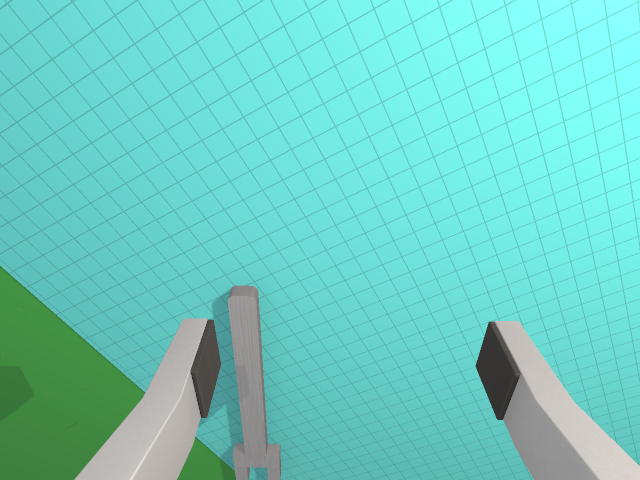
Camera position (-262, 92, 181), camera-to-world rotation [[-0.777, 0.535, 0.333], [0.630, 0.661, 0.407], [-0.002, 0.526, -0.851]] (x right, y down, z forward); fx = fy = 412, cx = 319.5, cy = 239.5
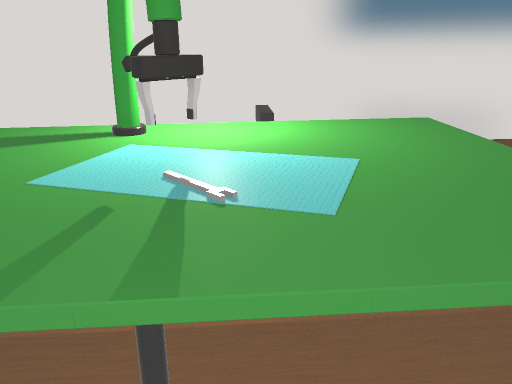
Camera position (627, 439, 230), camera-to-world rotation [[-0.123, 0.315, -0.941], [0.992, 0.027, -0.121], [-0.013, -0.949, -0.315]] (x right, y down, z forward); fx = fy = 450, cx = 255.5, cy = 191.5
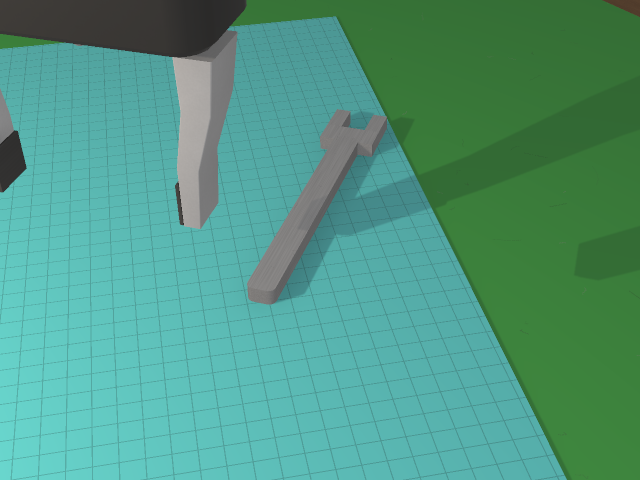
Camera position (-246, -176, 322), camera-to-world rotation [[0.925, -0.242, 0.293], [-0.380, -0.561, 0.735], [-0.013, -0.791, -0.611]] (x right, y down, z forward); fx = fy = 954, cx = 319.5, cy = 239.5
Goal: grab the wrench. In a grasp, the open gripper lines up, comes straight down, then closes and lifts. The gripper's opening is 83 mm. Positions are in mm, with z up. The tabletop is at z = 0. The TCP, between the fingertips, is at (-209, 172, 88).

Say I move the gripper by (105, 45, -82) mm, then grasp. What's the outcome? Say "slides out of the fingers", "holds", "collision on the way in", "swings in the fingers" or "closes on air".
holds

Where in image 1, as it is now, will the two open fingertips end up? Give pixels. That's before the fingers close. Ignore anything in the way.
(181, 362) and (316, 363)

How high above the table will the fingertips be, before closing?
5 mm

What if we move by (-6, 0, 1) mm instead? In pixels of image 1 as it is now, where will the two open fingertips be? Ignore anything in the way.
(231, 334) and (500, 336)

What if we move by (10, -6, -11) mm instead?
(192, 322) and (435, 324)

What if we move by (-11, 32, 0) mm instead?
(309, 381) and (554, 383)

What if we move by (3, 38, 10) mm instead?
(289, 430) and (537, 432)
